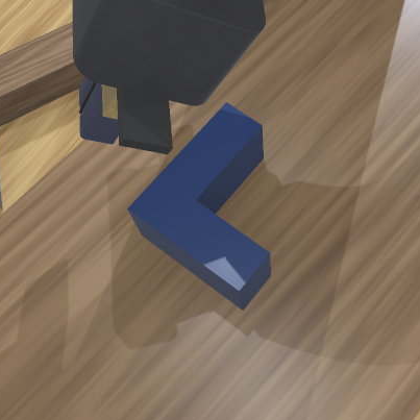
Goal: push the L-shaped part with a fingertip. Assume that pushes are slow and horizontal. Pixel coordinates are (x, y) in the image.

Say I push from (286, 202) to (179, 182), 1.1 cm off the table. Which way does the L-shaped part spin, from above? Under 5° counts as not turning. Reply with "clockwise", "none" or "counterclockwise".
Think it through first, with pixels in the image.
In the image, it goes mostly left.
The center of mass is at (207, 208). Projected to the push's height, it's at (208, 213).
The push's line passes above the center of mass.
Pushing left, above the center of mass, turns it counterclockwise.
Answer: counterclockwise
